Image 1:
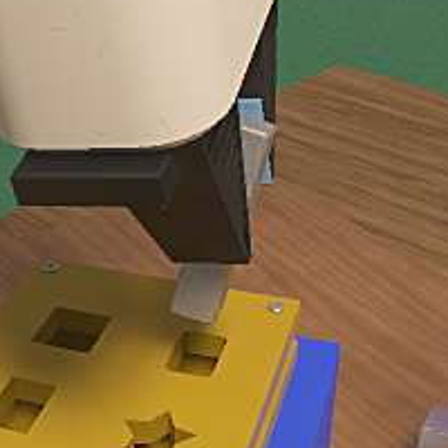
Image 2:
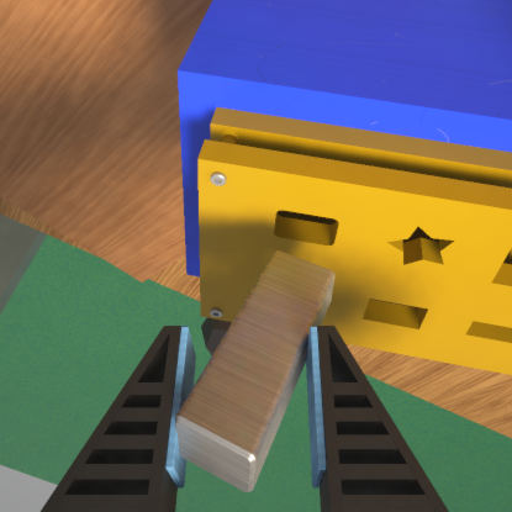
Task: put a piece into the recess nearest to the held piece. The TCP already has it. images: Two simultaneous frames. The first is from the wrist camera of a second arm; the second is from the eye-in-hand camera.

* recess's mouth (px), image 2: [305, 228]
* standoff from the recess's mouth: 14.0 mm
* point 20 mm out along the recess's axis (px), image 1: [196, 285]
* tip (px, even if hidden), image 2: [303, 274]
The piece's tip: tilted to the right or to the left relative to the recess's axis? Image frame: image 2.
right
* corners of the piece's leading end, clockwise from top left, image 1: [184, 292], [221, 304], [209, 325], [170, 312]
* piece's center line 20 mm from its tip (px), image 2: [271, 338]
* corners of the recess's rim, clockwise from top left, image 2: [276, 209], [339, 219], [333, 246], [273, 236]
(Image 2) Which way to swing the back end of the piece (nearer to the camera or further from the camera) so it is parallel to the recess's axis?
further
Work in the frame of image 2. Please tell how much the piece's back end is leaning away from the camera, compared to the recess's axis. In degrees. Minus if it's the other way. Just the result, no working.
-12
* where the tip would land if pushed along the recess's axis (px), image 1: [196, 355]
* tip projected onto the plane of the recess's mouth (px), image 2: [308, 228]
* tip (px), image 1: [196, 308]
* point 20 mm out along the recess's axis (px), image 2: [297, 297]
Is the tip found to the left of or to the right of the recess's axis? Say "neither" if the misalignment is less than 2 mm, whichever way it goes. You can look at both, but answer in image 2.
neither
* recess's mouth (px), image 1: [196, 353]
